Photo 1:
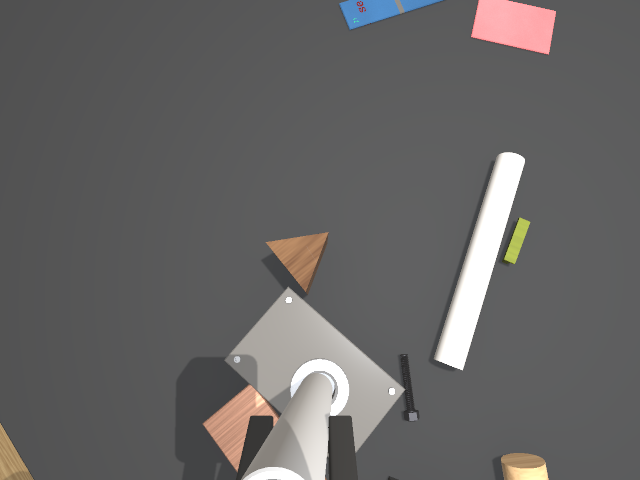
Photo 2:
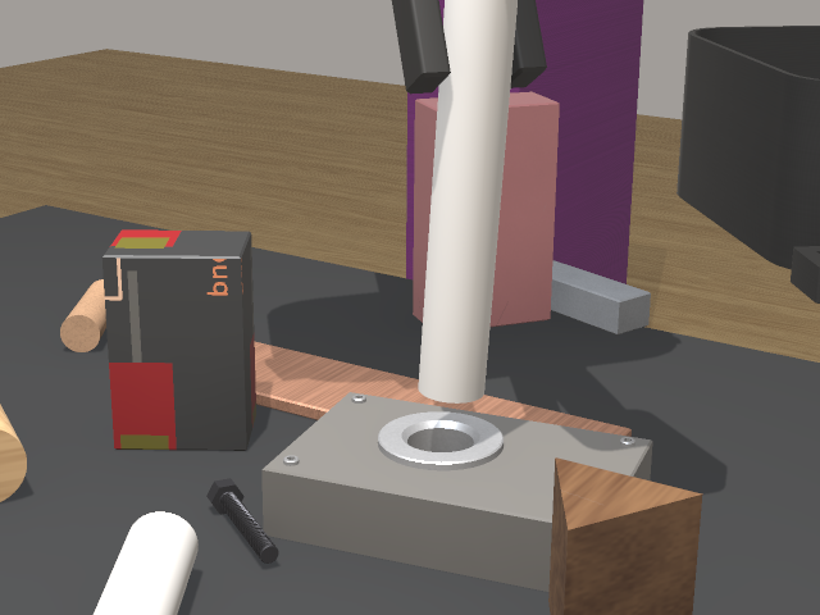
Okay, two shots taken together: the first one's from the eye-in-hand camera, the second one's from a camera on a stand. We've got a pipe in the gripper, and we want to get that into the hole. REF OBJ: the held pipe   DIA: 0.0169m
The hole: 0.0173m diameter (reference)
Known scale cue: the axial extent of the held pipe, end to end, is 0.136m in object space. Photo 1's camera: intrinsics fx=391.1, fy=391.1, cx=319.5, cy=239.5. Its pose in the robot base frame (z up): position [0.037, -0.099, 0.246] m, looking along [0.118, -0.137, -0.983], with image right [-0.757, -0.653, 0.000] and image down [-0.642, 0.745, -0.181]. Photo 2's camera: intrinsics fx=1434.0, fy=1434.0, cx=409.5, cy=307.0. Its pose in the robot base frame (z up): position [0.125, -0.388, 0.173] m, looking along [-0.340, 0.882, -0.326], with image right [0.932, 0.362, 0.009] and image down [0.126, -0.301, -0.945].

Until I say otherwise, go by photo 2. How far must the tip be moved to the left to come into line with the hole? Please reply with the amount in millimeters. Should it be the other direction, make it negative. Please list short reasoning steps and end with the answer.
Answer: Tip at (451, 390), hole at (440, 435)
Gap along the axis ≈ 13.5 mm
Pushed straight in, it lands at (450, 438)
Its miss has a component of 9.7 px to the right
Scale that way ≈ 3.87 px/mm
Offset = 9.7 / 3.87 = 2.5 mm
Answer: 2.5

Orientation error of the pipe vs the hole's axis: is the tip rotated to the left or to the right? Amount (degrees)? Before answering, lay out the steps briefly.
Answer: Tip at (451, 390)
50 mm back along its center line: (465, 200)
If it were straight, that would be at (455, 199)
The difference has a component of 10.8 px to the right
At about 4.11 px/mm, that's 10.8 / 4.11 = 2.6 mm
Its back end leans asin(2.6 / 50) = 3° that way, so its tip points to the left
Answer: 3° left

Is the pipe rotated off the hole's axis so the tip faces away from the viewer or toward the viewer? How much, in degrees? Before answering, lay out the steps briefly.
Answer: If it were straight, the pipe would be seen about 68° from end-on
It's seen about 67° from end-on
Its back end leans 68 - 67 = 1° toward the viewer, so its tip points away from the viewer
Answer: 1° away

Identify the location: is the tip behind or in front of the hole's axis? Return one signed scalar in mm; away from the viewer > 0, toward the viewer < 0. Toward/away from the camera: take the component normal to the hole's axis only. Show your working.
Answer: Tip at (451, 390), hole at (440, 435)
Gap along the axis ≈ 13.5 mm
Pushed straight in, it lands at (450, 438)
Its miss has a component of 2.4 px toward the viewer
Scale that way ≈ 1.59 px/mm
Offset = 2.4 / 1.59 = 1.5 mm
Answer: -1.5
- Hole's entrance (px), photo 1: (319, 389)
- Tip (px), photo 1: (316, 390)
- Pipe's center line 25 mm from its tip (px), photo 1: (313, 399)
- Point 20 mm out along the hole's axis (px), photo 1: (319, 397)
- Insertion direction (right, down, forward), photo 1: [0.00, 0.18, 0.98]
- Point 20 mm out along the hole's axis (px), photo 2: (441, 364)
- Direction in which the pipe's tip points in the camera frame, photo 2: [-0.06, 0.94, 0.33]
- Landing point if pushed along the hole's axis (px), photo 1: (316, 385)

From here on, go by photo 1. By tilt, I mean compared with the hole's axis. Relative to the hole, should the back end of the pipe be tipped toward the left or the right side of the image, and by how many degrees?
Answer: Toward the right side, 3 degrees

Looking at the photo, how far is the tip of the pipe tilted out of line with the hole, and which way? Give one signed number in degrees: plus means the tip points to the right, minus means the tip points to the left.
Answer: 3°
